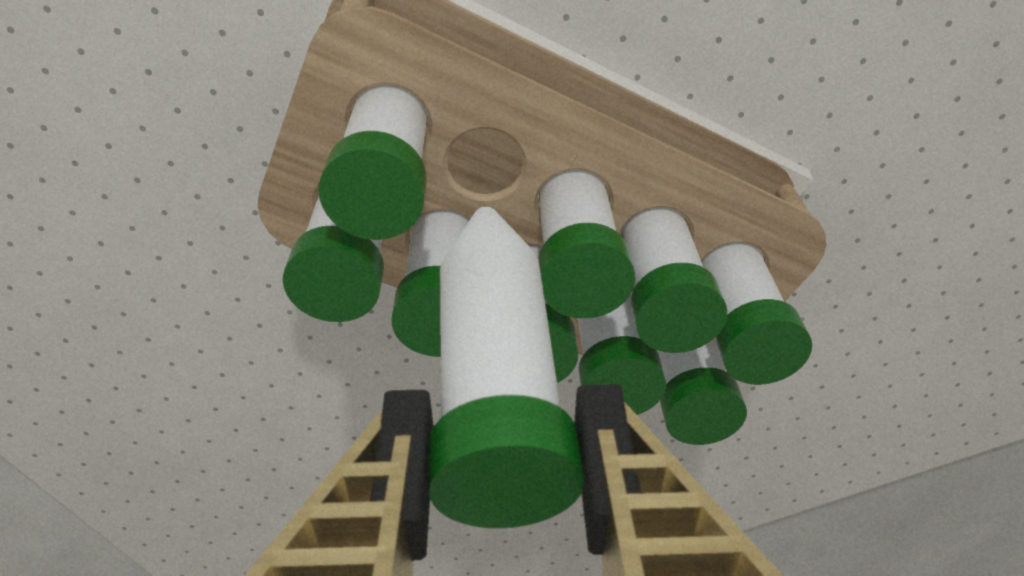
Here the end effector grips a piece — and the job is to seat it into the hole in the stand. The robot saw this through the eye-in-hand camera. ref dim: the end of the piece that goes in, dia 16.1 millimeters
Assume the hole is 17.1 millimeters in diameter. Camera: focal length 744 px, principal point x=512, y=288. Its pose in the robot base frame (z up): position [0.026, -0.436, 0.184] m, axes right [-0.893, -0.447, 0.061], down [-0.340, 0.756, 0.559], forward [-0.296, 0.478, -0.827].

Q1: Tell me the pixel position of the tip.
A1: x=485, y=215
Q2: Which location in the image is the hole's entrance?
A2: x=485, y=165
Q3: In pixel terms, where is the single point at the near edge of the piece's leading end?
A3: x=485, y=206
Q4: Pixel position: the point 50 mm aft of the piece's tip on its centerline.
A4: x=504, y=459
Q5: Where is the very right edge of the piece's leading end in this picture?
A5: x=496, y=215
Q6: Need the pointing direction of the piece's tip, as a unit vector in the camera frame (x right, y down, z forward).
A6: [-0.07, -0.70, 0.71]
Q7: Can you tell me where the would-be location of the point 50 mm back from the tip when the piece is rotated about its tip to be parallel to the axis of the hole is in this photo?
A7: x=485, y=433
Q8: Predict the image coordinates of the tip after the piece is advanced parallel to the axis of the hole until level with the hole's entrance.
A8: x=485, y=120
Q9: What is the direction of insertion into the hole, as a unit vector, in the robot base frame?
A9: [0.00, -0.08, -1.00]
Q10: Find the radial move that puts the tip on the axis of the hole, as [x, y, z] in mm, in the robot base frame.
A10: [-4.5, 9.8, -0.7]
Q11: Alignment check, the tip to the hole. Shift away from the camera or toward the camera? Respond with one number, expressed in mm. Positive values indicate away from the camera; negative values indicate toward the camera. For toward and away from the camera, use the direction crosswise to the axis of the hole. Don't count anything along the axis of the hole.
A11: +10.9
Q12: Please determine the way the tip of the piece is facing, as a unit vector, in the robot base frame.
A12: [0.09, -0.15, -0.98]
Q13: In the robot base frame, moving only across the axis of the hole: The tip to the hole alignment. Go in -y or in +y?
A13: +y
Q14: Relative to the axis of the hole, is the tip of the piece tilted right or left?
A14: left
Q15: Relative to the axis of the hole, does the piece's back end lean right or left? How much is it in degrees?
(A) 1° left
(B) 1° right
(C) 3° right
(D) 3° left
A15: C
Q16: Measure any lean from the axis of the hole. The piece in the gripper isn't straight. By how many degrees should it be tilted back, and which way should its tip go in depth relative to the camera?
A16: 6°, tip away from the camera
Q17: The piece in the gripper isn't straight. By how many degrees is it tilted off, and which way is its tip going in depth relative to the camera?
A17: 6°, tip toward the camera
